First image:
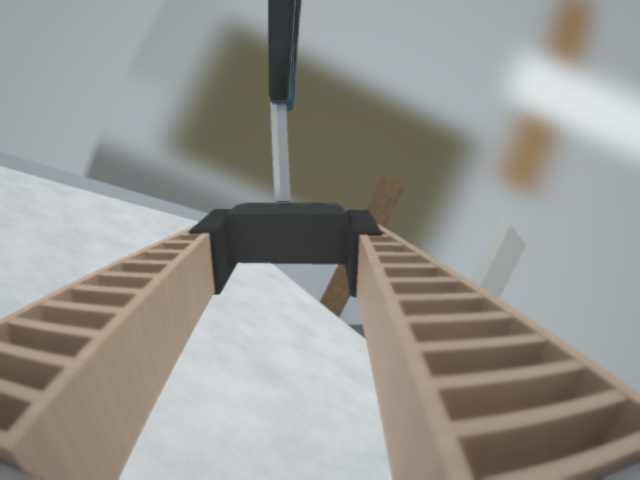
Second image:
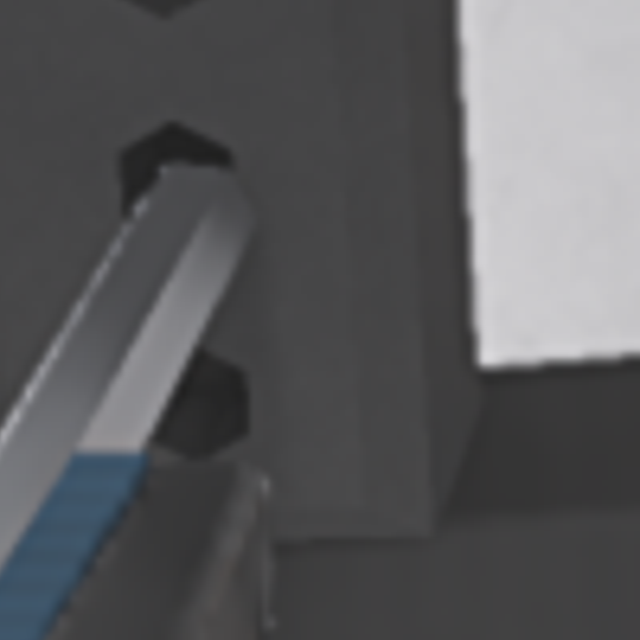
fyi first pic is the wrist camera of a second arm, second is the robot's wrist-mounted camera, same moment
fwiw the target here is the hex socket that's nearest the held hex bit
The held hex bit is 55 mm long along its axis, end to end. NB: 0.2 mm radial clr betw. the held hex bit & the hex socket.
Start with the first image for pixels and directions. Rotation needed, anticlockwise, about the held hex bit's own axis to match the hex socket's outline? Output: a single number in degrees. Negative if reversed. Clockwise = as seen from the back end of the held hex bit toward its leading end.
-22
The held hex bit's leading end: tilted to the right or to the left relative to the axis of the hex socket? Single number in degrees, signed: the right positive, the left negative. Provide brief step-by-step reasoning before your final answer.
Leading end at (282, 201)
20 mm back along its center line: (279, 133)
If it were straight, that would be at (283, 133)
The difference has a component of 3.9 px to the left
At about 3.45 px/mm, that's 3.9 / 3.45 = 1.1 mm
Its back end leans asin(1.1 / 20) = 3° that way, so its leading end points to the right
=> 3
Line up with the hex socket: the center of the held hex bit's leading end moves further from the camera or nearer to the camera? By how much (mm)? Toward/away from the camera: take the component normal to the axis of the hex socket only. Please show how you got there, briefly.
The first image: leading end at (282, 201), hex socket at (286, 203)
The second image: leading end at (198, 212), hex socket at (177, 182)
Let g be the gap along the axis, d the offset away from the first image's camera, and s the offset to the right in the first image
s ≈ -1.1 mm
In the first image it looks 0.6 mm out along the axis: 1.0 g + 0.06 d = 0.6
In the second image it looks 1.3 mm across the axis (right is positive): -0.74 d - 0.67 s = 1.3
Solving: g = 0.6 mm, d = -0.8 mm
=> further, 0.8 mm
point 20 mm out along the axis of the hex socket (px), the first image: (287, 135)
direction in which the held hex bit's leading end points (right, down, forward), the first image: [0.05, 0.99, 0.16]
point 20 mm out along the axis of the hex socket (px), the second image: (41, 377)
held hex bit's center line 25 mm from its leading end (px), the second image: (31, 512)
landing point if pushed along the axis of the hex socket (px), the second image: (202, 206)
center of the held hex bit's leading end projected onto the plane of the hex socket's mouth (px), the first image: (282, 204)
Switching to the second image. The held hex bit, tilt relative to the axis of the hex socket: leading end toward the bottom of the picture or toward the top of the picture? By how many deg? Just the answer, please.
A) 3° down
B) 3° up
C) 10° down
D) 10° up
B
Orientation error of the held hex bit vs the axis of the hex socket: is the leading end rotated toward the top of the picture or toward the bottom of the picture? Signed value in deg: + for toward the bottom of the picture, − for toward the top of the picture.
-3
